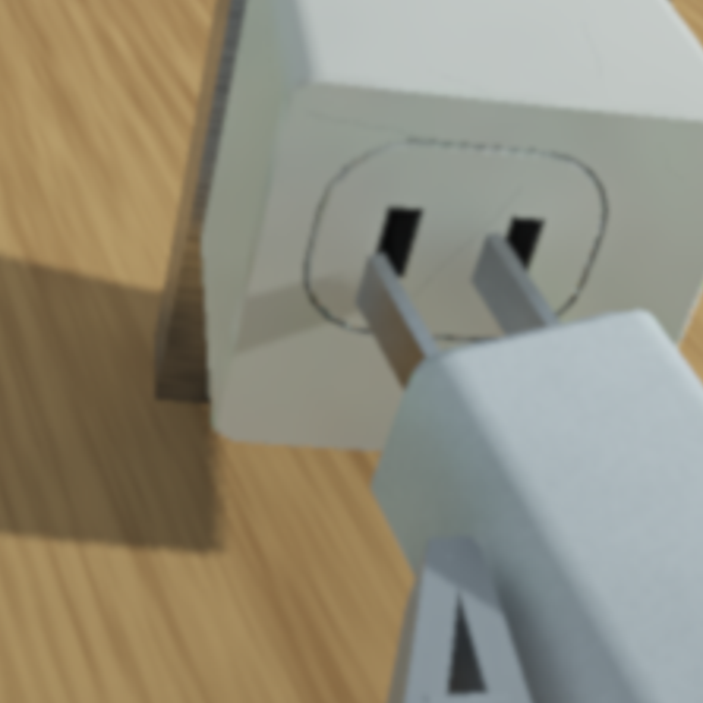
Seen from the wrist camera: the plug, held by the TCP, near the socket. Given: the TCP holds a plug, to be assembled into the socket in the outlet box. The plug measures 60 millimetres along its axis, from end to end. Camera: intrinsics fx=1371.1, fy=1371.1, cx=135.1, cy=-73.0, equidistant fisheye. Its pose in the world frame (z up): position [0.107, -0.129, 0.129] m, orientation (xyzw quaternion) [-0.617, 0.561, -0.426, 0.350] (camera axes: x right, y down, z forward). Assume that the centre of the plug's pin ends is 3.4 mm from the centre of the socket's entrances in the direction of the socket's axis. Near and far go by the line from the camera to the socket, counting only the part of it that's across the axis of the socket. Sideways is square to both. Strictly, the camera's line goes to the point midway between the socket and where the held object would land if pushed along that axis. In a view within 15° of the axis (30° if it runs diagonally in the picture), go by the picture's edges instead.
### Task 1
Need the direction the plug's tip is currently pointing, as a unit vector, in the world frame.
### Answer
[0.95, 0.30, 0.11]
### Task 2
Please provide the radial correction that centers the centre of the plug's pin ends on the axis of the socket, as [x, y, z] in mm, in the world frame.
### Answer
[0.0, -3.9, -0.1]
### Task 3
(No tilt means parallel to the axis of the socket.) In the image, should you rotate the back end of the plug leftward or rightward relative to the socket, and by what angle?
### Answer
Leftward, 12°
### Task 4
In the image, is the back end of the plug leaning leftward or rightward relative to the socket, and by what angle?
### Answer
Rightward, 12°
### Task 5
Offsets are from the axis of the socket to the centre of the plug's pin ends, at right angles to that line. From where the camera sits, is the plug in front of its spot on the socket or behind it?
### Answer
in front
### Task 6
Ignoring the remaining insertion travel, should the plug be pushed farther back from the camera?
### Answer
Yes.
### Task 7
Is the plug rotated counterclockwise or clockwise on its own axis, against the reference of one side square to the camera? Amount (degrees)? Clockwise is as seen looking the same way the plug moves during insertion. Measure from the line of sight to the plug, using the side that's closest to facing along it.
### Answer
Clockwise, 34°
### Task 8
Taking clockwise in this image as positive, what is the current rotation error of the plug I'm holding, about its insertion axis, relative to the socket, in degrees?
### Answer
-3°
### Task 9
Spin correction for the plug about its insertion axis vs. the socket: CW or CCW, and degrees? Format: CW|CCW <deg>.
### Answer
CW 3
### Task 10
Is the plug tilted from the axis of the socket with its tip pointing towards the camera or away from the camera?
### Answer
Towards
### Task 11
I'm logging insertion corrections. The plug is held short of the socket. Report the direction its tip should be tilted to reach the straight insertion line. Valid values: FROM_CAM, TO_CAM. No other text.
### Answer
FROM_CAM
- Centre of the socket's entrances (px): [457, 247]
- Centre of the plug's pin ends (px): [426, 264]
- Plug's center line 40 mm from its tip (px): [629, 600]
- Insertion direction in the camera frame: [0.01, -0.39, 0.92]
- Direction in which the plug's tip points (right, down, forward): [-0.27, -0.51, 0.81]
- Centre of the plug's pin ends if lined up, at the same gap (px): [464, 268]
